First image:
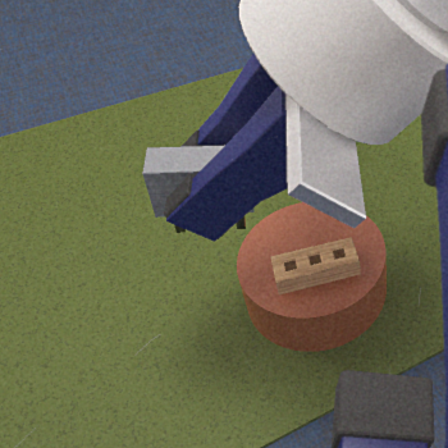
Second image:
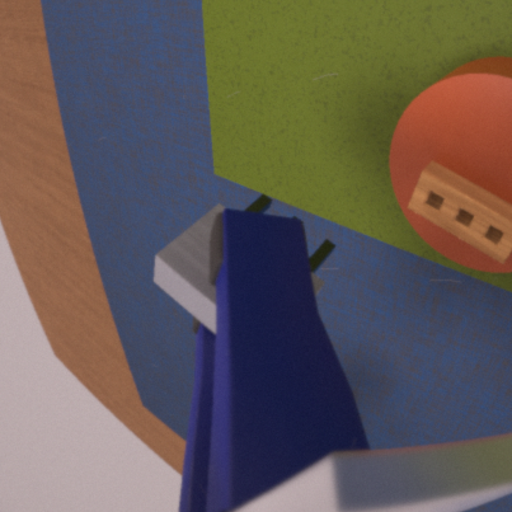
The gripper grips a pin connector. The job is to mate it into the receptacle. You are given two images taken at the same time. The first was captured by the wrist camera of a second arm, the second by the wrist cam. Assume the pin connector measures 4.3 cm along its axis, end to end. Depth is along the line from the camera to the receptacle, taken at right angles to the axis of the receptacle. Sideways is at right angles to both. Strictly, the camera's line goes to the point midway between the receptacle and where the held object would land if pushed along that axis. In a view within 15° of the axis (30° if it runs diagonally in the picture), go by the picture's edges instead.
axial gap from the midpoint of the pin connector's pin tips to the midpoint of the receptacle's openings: 41.3 mm
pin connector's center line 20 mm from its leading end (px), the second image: [258, 261]
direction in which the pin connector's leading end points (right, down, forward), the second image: [0.60, -0.48, 0.64]

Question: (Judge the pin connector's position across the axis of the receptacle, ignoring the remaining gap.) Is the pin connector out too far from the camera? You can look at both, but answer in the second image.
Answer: Yes

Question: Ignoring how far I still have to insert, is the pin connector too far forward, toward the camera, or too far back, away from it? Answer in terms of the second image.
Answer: It's too far back.
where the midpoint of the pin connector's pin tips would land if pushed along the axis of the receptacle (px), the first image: [229, 285]

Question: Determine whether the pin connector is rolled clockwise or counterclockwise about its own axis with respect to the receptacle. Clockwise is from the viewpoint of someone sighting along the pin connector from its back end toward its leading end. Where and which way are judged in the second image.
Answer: clockwise
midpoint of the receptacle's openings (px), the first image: [315, 258]

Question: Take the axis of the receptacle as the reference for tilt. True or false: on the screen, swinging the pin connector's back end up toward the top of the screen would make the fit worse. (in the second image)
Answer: False

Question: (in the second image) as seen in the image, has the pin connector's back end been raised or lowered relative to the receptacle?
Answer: it's been lowered.
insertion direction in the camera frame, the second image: [0.65, -0.38, 0.66]
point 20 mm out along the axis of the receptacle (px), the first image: [311, 232]
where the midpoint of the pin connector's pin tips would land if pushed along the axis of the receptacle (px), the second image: [363, 170]
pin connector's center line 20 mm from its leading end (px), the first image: [205, 196]
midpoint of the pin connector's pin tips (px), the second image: [297, 222]

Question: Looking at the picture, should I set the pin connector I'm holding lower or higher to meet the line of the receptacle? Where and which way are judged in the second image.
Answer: lower

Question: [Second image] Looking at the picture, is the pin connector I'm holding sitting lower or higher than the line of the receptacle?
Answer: higher
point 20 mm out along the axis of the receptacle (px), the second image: [443, 248]
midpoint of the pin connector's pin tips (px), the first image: [211, 227]
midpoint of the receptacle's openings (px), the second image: [463, 218]

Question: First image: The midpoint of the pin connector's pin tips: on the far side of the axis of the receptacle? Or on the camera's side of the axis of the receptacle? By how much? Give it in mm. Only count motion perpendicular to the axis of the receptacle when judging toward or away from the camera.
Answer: 2.8 mm to the camera's side

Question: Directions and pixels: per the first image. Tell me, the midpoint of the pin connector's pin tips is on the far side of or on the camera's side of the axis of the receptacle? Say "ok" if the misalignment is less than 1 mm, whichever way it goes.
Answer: camera's side
